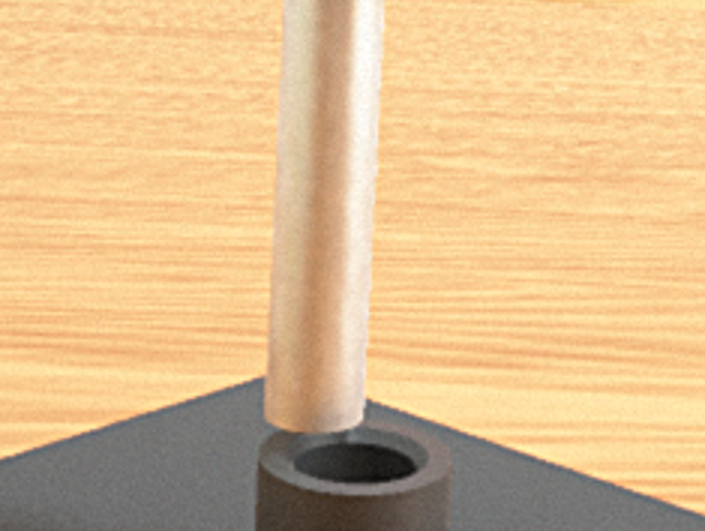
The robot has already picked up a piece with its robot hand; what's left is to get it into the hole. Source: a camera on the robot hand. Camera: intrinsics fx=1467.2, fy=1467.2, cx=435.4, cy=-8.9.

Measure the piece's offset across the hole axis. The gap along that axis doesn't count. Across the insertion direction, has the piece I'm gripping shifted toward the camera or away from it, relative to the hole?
It has shifted away from the camera.

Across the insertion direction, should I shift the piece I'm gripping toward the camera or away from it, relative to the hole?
I should shift it toward the camera.

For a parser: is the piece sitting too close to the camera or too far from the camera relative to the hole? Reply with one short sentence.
It is too far from the camera.

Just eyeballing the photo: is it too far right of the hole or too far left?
It's too far left.

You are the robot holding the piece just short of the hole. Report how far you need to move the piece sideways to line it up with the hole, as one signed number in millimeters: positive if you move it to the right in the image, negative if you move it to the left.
+3.3 mm
